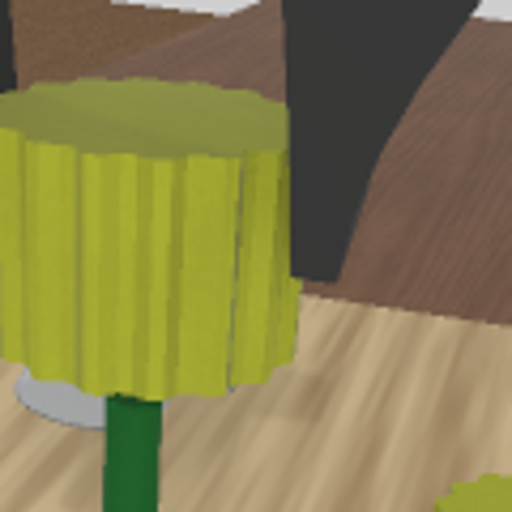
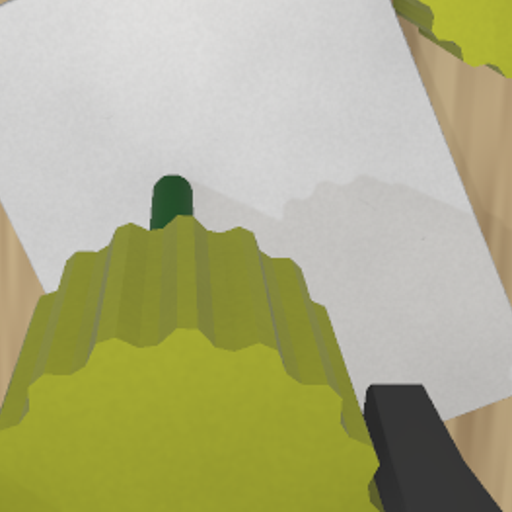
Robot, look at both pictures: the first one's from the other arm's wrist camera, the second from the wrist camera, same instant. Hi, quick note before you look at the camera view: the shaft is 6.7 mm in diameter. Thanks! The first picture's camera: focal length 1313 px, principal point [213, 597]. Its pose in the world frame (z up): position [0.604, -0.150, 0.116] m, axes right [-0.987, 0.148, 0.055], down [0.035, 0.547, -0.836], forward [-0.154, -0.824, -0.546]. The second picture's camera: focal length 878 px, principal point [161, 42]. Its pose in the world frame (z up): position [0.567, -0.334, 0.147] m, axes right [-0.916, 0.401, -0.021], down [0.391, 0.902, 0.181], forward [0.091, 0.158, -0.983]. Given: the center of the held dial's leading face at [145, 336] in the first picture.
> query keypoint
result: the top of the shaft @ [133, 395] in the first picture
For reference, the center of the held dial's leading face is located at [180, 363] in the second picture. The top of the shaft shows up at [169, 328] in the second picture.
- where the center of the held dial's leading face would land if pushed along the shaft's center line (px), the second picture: [180, 329]

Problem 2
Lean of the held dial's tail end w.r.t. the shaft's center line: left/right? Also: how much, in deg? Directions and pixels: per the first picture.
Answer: 0 degrees

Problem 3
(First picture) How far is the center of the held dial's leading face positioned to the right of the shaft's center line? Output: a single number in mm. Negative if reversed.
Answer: 1.2

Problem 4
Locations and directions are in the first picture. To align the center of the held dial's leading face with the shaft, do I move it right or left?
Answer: left
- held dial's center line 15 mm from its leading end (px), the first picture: [149, 201]
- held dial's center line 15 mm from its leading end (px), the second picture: [180, 451]

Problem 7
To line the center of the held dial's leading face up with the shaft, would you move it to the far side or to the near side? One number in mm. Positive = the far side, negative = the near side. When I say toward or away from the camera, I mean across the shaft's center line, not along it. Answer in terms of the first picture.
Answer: 0.4
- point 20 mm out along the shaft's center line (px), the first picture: [137, 221]
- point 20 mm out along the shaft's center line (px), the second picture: [166, 435]
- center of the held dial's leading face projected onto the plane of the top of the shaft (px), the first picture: [144, 397]

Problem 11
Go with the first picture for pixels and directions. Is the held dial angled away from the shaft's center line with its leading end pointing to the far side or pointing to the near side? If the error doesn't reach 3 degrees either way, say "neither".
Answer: neither
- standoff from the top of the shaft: 7.4 mm
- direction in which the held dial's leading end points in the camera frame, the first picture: [-0.06, 0.84, 0.55]
